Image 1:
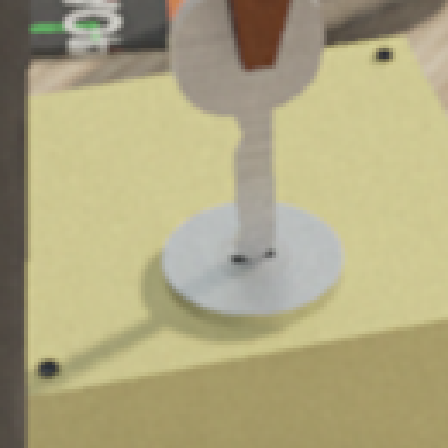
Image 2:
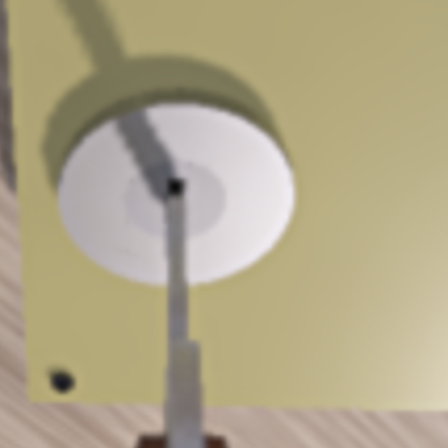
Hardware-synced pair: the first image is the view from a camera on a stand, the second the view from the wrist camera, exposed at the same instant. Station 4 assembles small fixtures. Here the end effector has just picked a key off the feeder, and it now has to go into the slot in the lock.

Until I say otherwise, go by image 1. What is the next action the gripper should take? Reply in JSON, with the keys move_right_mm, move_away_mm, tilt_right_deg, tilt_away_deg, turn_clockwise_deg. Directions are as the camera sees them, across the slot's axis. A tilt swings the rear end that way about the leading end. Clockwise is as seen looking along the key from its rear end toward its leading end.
{"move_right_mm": -0.1, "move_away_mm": 0.0, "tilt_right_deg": 0, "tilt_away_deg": 0, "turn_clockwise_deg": 0}
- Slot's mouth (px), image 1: [253, 256]
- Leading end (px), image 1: [253, 255]
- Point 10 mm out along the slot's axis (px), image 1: [251, 210]
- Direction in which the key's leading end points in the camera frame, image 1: [-0.02, 0.73, 0.68]
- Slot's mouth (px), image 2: [175, 201]
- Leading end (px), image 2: [175, 202]
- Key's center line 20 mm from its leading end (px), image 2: [177, 311]
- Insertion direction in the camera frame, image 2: [0.01, -0.81, 0.59]
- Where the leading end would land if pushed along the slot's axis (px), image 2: [175, 202]
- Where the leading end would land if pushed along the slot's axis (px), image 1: [253, 256]
